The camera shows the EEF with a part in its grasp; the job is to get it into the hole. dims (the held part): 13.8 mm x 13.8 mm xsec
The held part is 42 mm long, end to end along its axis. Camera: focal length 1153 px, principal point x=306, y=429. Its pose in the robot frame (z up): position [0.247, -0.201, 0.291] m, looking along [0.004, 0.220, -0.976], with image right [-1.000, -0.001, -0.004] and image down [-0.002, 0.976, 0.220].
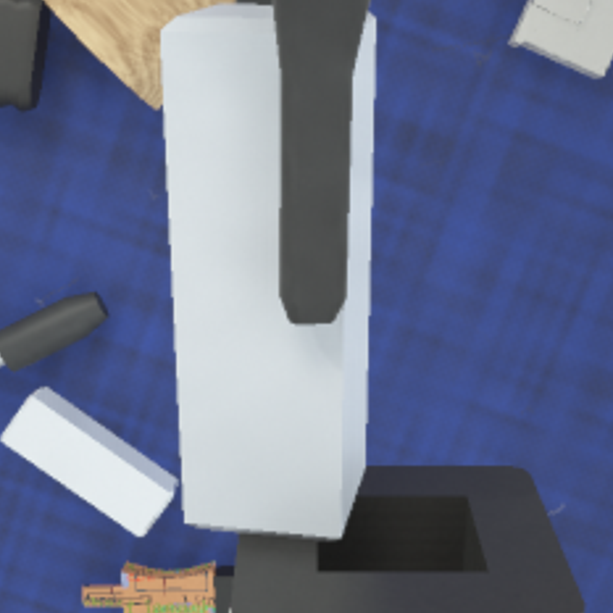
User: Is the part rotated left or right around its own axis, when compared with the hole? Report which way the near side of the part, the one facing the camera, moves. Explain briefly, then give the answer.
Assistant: Across its tip, its midline runs from x=216, y=497 to x=342, y=509
Matched to the hole, that would run from x=214, y=503 to x=343, y=503
So it's rolled about 11° left
Final answer: left
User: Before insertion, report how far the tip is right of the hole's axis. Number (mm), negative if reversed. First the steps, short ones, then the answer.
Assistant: Tip at x=279, y=503, hole at x=396, y=532
Gap along the axis ≈ 0.3 mm
Pushed straight in, it lands at x=279, y=506
Its miss has a component of 118.1 px left
Scale that way ≈ 11.16 px/mm
Offset = 118.1 / 11.16 = 10.6 mm
Final answer: -10.6
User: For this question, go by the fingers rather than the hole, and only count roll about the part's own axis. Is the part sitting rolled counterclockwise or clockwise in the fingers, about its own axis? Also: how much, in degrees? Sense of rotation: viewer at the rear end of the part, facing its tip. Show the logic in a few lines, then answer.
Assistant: Across its tip, its midline runs from x=216, y=497 to x=342, y=509
Square in the fingers, that would run from x=214, y=508 to x=342, y=498
So it's rolled about 21° clockwise
Final answer: clockwise, 21°
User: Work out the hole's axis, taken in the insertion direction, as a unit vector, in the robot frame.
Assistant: [0.00, 0.98, -0.18]
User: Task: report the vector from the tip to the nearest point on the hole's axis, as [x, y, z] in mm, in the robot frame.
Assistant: [-10.5, 0.9, 4.8]
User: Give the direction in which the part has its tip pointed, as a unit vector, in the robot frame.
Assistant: [0.00, 0.98, -0.20]
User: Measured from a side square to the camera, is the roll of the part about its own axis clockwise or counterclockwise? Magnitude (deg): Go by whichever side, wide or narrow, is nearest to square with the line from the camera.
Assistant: clockwise, 13°
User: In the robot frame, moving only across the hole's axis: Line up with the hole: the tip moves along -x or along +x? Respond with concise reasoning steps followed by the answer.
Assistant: Move right ≈ 10.6 mm, along [-1.00, 0.00, 0.02]
Move farther from the camera ≈ -4.6 mm, along [-0.03, -0.18, -0.98]
x: 10.6 × -1.0 + -4.6 × -0.03 = -10.5 mm
Final answer: -x
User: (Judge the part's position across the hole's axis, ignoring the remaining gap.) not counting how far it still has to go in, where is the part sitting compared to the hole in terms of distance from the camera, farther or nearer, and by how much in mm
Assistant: farther, 4.6 mm
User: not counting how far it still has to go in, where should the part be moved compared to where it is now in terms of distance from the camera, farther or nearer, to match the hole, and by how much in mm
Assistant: nearer, 4.6 mm
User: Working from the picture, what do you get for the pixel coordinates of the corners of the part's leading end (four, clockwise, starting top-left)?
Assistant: x=232, y=469, x=353, y=480, x=331, y=541, x=198, y=528
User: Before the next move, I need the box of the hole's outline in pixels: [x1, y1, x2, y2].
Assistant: [315, 496, 489, 572]
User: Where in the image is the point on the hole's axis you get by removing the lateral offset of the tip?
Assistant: x=397, y=528
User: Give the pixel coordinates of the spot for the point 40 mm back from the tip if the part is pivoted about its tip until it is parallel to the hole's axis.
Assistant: x=274, y=44
